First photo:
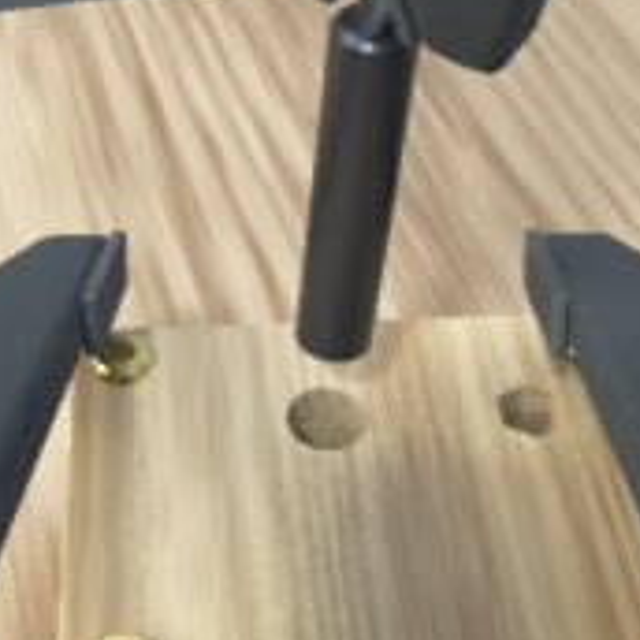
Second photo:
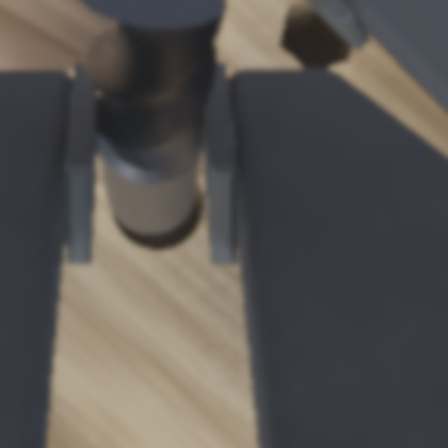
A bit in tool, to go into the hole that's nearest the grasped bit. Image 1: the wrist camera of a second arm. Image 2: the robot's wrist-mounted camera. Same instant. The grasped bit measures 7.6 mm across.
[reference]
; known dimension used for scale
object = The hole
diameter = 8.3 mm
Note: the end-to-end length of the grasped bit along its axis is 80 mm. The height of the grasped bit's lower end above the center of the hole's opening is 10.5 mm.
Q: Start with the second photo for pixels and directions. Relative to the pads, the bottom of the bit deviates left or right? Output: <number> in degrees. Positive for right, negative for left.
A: 0

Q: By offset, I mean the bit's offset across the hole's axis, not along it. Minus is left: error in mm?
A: -0.6 mm

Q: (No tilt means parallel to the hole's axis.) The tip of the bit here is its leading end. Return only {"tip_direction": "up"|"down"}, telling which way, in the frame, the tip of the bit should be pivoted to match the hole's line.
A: {"tip_direction": "up"}
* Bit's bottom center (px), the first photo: (332, 340)
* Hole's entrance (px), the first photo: (327, 418)
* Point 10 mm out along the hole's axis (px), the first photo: (333, 350)
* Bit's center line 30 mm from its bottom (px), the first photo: (368, 80)
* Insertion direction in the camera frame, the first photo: [-0.03, 0.75, 0.67]
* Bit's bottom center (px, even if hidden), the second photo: (150, 190)
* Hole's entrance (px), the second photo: (157, 204)
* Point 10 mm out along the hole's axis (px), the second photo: (158, 197)
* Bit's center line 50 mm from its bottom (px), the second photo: (150, 93)
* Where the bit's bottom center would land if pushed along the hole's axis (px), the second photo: (150, 197)
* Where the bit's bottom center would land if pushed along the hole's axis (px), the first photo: (326, 412)
